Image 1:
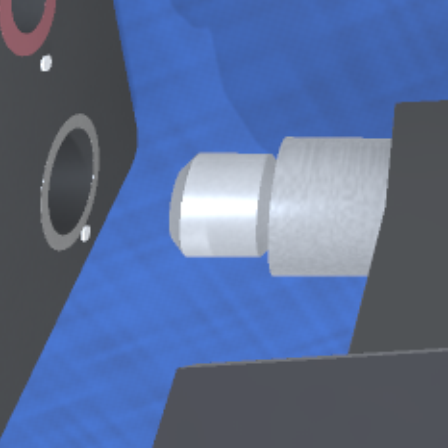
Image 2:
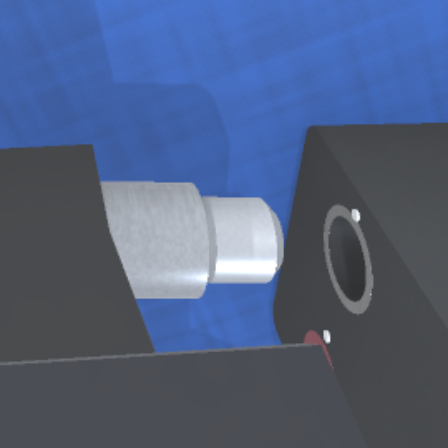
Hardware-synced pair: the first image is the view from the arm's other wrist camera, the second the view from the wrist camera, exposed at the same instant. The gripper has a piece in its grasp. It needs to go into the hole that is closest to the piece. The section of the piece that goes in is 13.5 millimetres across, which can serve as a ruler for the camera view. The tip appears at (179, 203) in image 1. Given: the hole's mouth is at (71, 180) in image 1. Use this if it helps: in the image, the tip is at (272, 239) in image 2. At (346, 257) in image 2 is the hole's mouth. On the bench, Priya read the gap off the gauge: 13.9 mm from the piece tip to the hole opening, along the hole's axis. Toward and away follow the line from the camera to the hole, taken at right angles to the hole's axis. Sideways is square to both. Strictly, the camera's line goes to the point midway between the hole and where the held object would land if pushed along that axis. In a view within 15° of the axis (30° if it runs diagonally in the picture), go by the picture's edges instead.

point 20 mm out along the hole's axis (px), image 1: (219, 176)
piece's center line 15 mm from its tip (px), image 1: (287, 204)
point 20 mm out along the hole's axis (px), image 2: (234, 261)
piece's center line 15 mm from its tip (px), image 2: (187, 238)
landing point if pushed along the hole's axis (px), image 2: (351, 236)
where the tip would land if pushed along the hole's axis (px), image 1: (78, 206)

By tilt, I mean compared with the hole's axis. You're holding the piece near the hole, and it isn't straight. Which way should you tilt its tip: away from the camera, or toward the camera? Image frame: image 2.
toward

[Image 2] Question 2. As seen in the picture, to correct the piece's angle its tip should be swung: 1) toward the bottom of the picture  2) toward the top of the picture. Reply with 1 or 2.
2

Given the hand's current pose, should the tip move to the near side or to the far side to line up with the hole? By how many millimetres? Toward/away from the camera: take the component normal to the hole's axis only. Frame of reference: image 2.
3.4 mm to the far side

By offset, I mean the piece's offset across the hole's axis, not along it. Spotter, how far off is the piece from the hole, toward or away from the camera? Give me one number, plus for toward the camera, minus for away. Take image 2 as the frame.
+3.4 mm

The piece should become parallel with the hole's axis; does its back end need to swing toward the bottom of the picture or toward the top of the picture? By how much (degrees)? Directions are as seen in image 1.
2 degrees up

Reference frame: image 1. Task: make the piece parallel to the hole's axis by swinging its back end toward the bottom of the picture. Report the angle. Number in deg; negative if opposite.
-2

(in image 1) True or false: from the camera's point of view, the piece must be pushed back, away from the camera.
False

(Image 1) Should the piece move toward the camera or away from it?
toward
